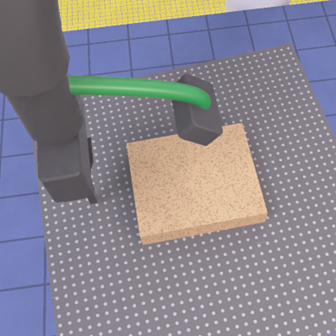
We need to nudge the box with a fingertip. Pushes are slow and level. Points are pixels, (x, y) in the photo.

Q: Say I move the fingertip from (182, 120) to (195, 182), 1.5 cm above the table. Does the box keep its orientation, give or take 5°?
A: Yes

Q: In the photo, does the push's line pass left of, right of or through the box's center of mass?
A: Through it

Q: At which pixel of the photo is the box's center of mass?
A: (194, 181)

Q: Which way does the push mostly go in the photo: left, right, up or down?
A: down
